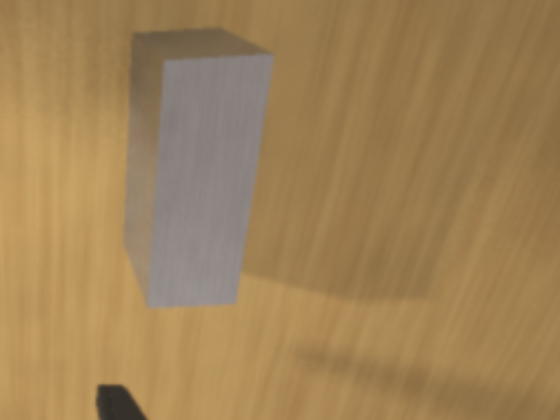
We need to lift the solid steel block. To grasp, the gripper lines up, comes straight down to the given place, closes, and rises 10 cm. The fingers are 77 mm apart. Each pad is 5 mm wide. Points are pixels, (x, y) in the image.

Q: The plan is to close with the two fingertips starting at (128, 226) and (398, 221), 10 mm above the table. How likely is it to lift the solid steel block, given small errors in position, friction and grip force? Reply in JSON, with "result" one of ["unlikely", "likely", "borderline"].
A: {"result": "borderline"}
